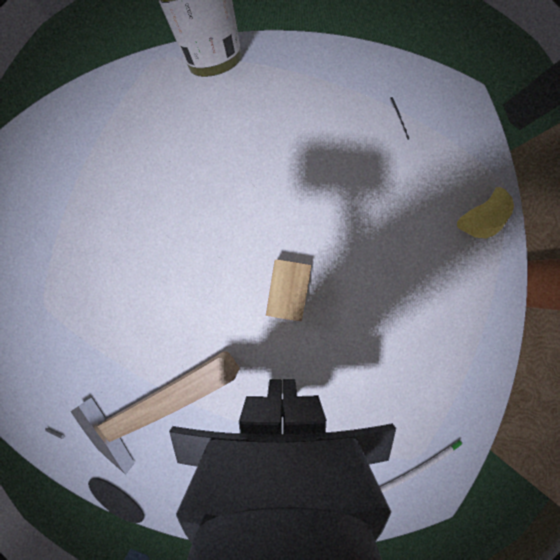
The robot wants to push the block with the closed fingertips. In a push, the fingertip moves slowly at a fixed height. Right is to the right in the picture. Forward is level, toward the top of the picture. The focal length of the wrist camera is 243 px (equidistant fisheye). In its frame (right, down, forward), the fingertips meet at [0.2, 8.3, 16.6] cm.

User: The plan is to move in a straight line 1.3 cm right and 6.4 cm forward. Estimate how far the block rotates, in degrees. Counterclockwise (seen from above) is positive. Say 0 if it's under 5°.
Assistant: 19

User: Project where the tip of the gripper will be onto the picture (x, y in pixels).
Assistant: [301, 308]

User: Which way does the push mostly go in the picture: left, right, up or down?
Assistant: up

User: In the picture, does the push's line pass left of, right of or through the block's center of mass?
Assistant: Right of it
